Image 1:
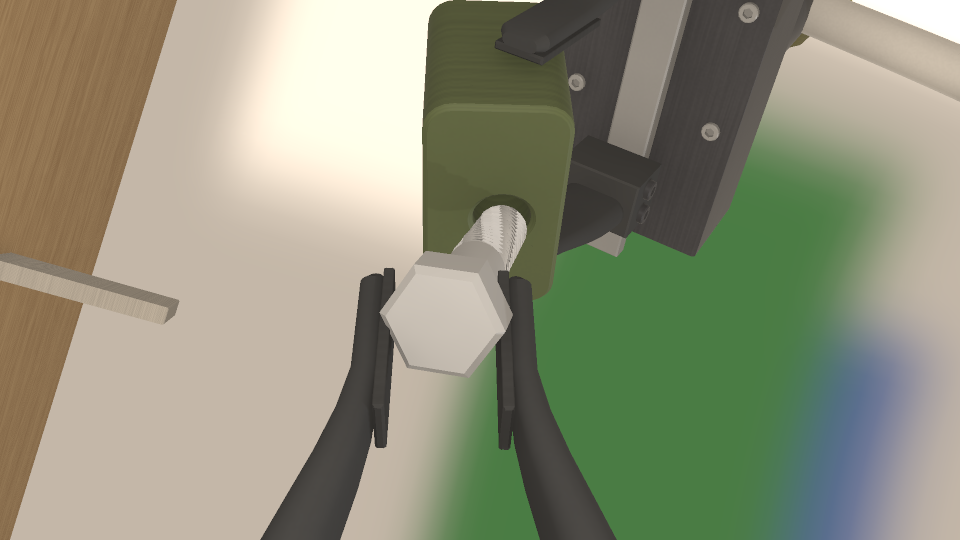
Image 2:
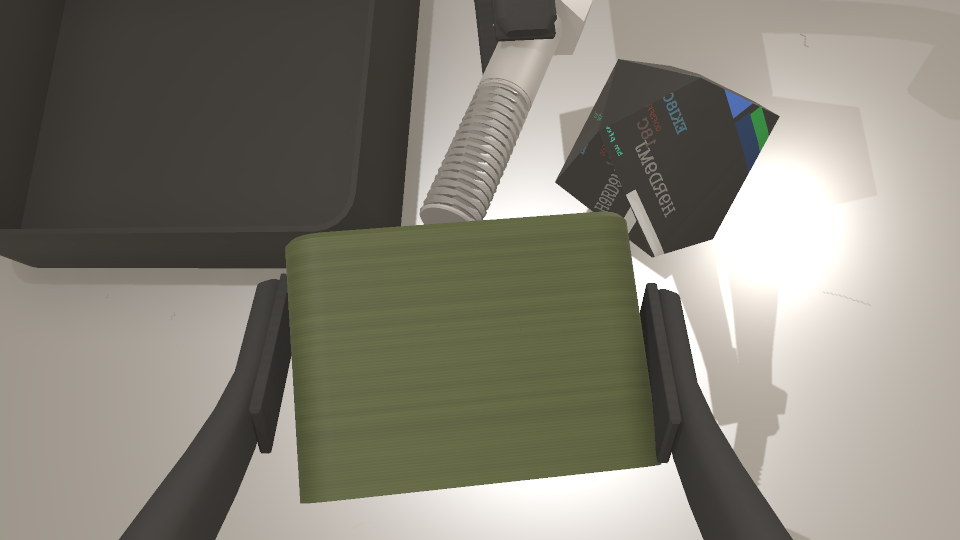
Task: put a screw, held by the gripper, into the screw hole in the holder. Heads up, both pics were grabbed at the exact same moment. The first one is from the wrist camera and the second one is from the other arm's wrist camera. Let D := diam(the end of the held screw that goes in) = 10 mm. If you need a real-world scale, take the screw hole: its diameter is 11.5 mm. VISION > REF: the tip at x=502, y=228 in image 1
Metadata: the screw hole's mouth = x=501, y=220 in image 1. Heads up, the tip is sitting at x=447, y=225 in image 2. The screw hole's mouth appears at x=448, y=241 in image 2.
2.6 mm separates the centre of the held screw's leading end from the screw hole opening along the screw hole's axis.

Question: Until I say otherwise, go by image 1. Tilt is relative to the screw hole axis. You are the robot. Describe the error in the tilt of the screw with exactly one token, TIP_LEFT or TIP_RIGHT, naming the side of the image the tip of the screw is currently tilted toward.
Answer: TIP_RIGHT
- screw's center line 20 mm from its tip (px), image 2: x=490, y=128
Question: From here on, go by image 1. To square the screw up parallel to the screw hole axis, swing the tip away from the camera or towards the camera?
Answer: towards
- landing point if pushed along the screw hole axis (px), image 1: x=501, y=219
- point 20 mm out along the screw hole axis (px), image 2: x=436, y=120
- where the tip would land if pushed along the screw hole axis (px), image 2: x=449, y=241
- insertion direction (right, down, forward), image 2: [0.10, 0.97, -0.21]
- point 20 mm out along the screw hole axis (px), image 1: x=504, y=295
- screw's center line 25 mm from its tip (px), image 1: x=477, y=266
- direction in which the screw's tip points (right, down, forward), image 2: [-0.34, 0.83, -0.44]
